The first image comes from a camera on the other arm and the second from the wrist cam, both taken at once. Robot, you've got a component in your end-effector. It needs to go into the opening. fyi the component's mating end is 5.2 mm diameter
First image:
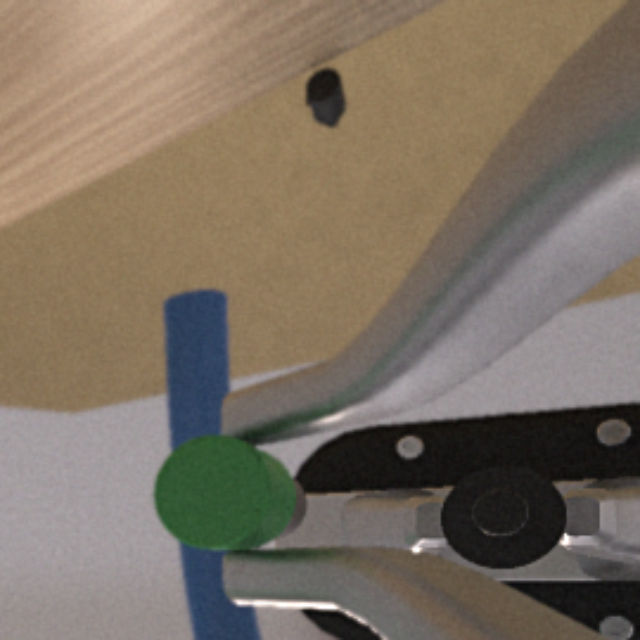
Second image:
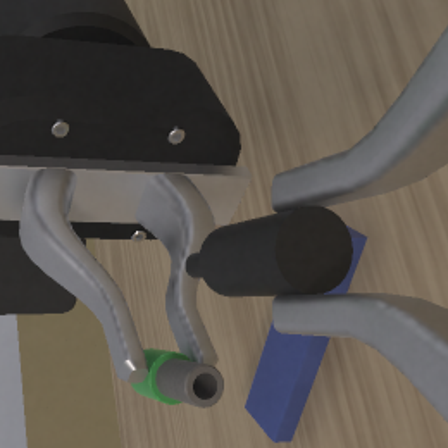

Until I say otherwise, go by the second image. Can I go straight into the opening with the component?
No. Shift the component 24.3 mm toward the bottom of the picture and 3.6 mm to the far side. Then slide it straight in.
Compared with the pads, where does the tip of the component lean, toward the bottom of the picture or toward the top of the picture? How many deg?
0°
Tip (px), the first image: (500, 512)
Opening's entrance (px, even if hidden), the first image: (269, 506)
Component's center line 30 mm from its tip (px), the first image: (503, 522)
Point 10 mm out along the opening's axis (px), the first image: (286, 510)
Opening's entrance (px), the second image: (205, 386)
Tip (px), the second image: (196, 265)
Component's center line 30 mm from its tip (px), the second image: (286, 253)
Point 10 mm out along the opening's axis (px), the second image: (230, 392)
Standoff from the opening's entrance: 0.2 mm
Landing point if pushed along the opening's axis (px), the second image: (195, 265)
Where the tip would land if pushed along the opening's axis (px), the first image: (500, 512)
